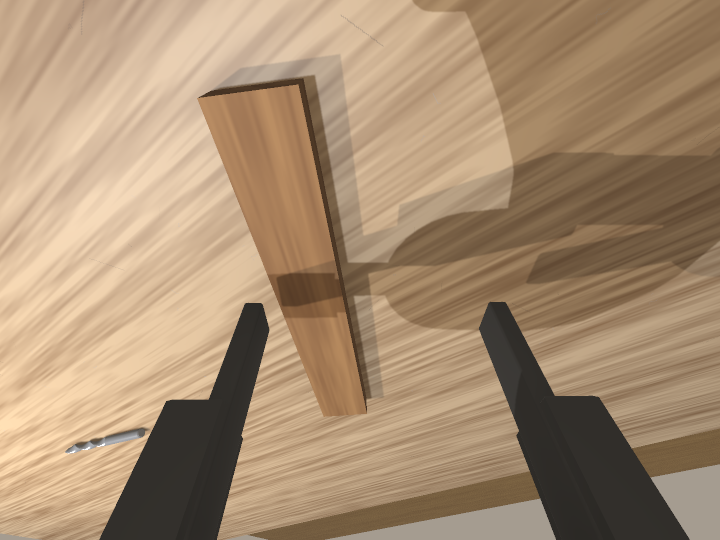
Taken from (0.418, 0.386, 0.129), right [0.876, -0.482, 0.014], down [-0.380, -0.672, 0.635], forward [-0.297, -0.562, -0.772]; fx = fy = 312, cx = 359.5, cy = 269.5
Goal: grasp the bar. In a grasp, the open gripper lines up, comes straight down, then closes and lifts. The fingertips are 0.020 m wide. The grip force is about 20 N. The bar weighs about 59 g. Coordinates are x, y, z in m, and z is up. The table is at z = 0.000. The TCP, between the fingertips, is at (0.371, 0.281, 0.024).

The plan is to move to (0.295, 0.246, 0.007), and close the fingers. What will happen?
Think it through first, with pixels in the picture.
Open fingertips: (217, 366) and (375, 365)
Their height above the table: 0.007 m
Way in: clear.
The fingers overlap it by 0.005 m from their tips.
Width at the pads: 0.033 m
Once gripped, the pads press on it head-on.
Weight: about 59 g
Center of mass: (317, 311), 0.052 m horizontally from the middle of where it's gripped
The pads can hold that.
Answer: It's held firmly, and lifts cleanly.
